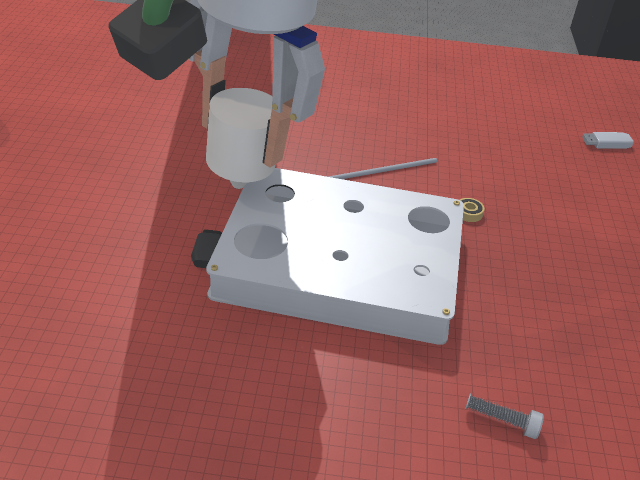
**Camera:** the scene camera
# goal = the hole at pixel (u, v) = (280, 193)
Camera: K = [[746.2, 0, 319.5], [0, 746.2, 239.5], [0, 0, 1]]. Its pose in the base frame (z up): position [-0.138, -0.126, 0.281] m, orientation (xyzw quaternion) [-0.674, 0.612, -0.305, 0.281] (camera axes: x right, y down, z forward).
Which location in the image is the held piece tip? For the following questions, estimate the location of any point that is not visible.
(238, 185)

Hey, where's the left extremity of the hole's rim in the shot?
(265, 192)

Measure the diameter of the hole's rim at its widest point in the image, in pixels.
29 px

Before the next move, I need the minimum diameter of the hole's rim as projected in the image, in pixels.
18 px

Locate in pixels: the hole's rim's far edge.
(279, 184)

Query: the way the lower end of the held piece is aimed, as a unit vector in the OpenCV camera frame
[-0.16, 0.72, 0.67]

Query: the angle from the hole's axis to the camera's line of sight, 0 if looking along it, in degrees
52°

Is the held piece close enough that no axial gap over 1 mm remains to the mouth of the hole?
yes

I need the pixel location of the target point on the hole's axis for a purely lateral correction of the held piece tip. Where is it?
(280, 192)

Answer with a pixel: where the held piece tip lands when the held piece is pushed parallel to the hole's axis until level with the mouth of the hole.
(238, 185)

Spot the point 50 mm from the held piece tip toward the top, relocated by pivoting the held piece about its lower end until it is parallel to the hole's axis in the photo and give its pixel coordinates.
(237, 128)

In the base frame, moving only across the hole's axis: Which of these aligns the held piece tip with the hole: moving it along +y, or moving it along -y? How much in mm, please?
-y, 32.2 mm

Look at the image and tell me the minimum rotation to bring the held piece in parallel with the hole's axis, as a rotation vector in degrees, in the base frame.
[-5, 1, 0]

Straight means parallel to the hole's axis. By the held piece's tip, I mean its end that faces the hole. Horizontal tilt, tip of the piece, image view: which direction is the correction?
Right

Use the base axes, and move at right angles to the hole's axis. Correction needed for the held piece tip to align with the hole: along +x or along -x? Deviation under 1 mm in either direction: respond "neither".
-x

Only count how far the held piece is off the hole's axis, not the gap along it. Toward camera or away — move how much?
8.1 mm toward the camera.

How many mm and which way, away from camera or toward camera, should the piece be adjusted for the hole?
8.1 mm toward the camera.

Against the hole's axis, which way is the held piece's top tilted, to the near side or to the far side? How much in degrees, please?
near side, 2°

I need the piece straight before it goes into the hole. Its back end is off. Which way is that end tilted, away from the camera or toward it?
Toward the camera.
